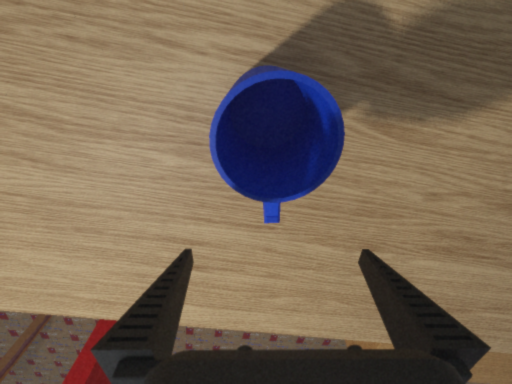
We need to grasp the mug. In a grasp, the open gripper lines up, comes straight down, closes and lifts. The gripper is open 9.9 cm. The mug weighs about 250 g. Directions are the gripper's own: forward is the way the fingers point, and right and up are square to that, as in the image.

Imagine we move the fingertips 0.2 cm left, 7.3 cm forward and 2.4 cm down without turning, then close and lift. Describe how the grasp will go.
The fingers miss it, and close on air.
